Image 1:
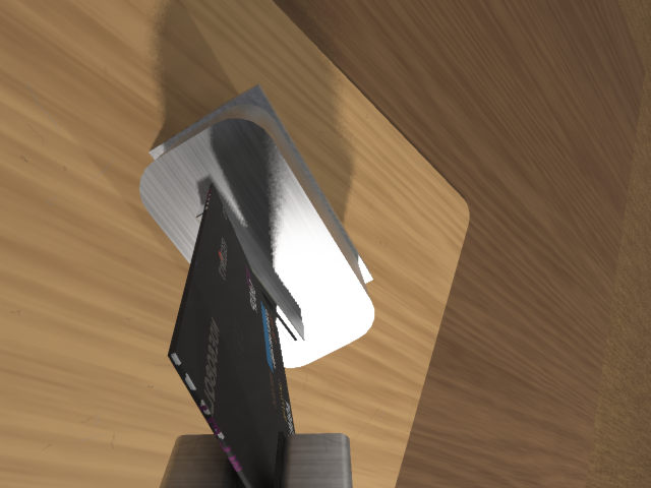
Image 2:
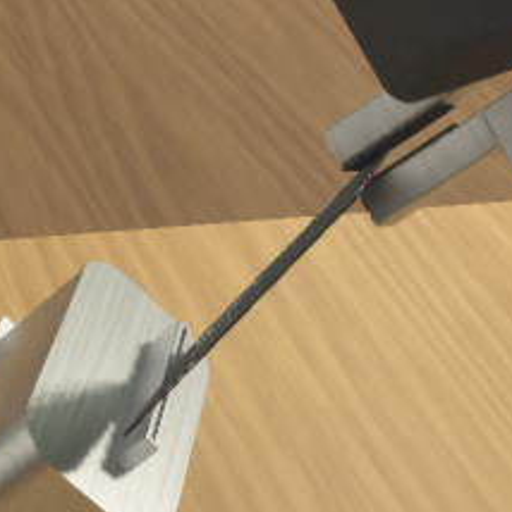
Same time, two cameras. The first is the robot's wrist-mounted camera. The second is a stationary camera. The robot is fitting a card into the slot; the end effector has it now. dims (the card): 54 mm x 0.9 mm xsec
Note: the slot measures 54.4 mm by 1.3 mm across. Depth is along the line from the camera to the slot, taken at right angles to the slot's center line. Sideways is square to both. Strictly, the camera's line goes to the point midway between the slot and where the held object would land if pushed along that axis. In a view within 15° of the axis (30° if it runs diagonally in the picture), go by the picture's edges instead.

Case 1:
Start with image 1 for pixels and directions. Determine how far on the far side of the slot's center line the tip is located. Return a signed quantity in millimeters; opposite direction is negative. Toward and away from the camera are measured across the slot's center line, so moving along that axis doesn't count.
-8.5
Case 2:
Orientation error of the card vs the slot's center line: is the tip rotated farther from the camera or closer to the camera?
farther
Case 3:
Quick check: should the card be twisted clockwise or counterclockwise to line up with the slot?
counterclockwise
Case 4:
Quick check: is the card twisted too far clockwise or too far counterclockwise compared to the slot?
clockwise
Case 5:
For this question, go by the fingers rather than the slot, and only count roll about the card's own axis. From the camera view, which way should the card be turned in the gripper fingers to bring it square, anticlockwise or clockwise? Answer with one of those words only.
clockwise
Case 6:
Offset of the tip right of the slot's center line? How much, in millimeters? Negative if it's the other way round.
-3.6
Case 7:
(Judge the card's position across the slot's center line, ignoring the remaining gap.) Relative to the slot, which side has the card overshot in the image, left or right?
Left
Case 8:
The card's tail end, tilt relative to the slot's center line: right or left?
right
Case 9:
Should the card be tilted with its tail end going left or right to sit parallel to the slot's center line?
left
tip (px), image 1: (246, 261)
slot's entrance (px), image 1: (254, 284)
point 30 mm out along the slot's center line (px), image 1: (247, 340)
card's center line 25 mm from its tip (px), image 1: (248, 297)
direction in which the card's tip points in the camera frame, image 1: [-0.19, -0.35, 0.92]
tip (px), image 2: (159, 389)
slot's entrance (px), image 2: (170, 380)
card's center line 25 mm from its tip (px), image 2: (220, 327)
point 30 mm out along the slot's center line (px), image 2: (253, 315)
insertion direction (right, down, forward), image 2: [-0.75, 0.54, 0.37]
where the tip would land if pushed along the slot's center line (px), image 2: (156, 391)
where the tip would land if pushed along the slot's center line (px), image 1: (246, 260)
